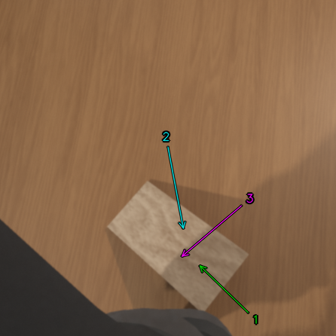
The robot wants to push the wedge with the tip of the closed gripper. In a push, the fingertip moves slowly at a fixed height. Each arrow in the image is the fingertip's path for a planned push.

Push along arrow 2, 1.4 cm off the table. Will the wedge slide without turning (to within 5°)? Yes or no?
No
